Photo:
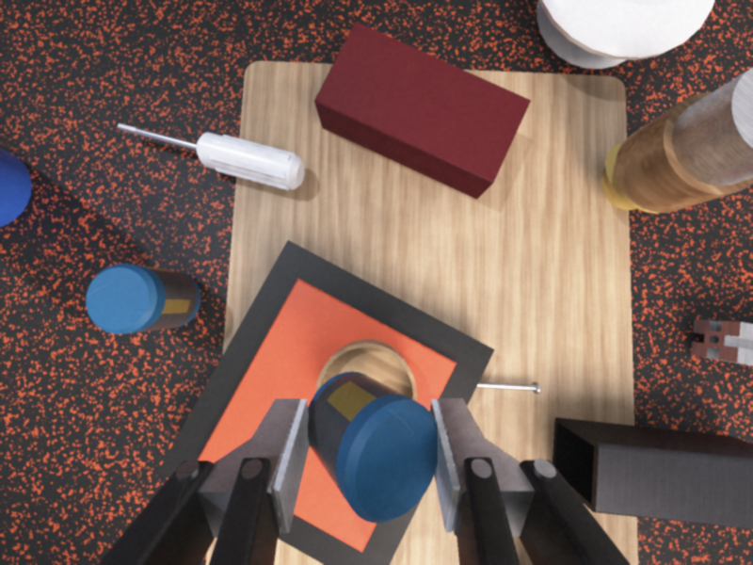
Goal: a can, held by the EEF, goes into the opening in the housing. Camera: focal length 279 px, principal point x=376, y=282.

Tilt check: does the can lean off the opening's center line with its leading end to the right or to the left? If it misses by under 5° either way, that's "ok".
Left

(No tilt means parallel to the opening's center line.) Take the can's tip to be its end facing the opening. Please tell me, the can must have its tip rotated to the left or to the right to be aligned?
To the right.

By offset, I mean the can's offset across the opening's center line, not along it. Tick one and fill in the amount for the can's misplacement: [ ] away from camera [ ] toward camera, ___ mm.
Away from camera, 3.0 mm

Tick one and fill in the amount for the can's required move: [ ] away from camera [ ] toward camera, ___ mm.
Toward camera, 3.0 mm
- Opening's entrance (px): x=366, y=394
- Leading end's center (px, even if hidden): x=344, y=412
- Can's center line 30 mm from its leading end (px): x=389, y=453
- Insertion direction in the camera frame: [-0.01, 0.07, 1.00]
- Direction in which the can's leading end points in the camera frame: [-0.52, 0.02, 0.85]
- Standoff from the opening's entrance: 15.0 mm
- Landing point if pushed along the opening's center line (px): x=347, y=398
